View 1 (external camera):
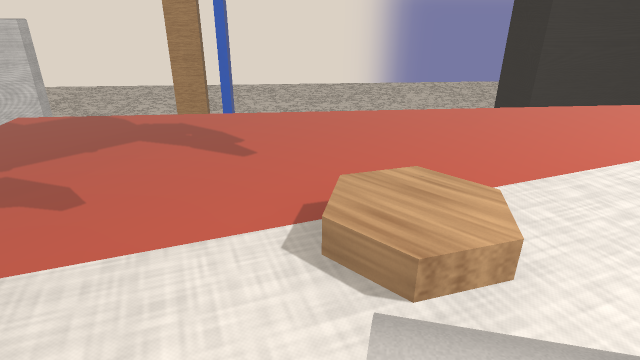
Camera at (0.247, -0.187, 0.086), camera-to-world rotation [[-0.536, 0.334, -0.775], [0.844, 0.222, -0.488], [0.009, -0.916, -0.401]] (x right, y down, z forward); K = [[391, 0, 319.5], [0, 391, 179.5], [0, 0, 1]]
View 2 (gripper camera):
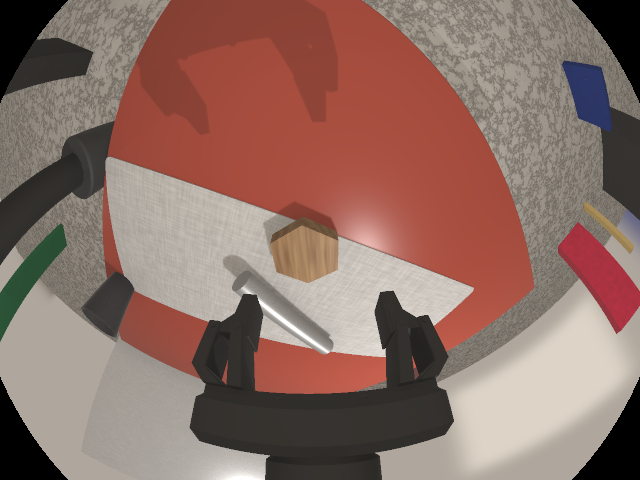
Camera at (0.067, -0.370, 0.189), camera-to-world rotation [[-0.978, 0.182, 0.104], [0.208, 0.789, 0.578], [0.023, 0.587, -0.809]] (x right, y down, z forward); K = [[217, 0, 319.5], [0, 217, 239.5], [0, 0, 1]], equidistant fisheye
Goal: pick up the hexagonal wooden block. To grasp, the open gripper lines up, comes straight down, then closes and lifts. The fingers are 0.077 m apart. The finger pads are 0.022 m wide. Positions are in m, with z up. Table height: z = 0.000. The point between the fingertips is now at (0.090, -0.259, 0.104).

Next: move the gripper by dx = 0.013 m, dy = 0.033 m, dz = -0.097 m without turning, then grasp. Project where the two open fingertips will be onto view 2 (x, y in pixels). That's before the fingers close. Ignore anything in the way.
(276, 253) and (347, 251)

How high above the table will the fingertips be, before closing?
0.007 m

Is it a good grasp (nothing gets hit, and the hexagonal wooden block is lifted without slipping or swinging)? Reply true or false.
false
